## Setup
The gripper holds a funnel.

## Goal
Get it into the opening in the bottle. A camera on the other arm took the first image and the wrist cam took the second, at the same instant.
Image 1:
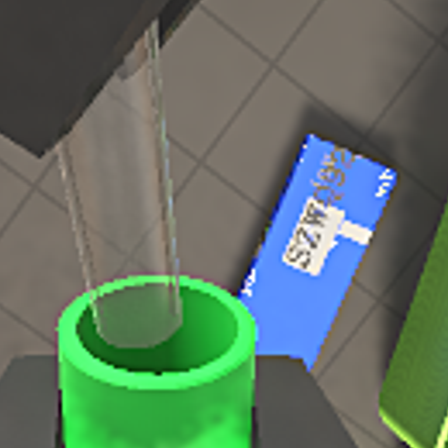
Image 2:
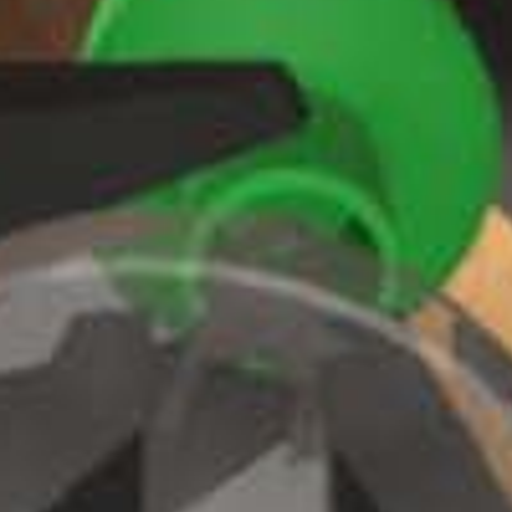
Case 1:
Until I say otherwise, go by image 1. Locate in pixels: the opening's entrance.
[157, 326]

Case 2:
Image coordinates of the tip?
[139, 321]

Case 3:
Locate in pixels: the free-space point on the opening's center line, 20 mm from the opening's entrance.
[157, 169]

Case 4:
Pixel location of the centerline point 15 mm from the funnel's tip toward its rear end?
[122, 211]

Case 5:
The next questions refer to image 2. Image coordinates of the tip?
[282, 262]

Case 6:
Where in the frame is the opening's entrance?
[291, 276]

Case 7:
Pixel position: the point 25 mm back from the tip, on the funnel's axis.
[260, 343]

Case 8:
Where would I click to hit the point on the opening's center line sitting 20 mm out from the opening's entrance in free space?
[298, 356]

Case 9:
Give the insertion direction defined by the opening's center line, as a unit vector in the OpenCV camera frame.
[0.00, -0.43, 0.90]

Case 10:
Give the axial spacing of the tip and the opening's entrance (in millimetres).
0.8 mm

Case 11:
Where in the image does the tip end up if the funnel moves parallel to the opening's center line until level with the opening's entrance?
[282, 259]

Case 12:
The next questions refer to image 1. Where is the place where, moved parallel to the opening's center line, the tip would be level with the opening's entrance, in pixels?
[139, 327]

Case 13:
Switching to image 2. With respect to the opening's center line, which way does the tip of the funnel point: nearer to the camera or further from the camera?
Further

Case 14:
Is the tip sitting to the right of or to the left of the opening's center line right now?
Left

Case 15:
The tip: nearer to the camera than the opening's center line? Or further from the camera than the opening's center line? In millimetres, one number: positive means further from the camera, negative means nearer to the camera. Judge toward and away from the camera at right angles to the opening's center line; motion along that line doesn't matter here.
-2.0

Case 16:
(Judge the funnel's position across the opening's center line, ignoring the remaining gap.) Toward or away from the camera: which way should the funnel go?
Away from the camera

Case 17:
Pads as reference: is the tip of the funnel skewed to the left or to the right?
Right

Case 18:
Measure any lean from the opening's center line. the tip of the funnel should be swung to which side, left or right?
left

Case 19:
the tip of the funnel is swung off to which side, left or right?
right

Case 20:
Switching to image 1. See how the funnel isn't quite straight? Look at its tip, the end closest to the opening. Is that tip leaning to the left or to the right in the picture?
Right

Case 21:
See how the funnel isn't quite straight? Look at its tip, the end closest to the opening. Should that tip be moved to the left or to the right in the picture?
Left
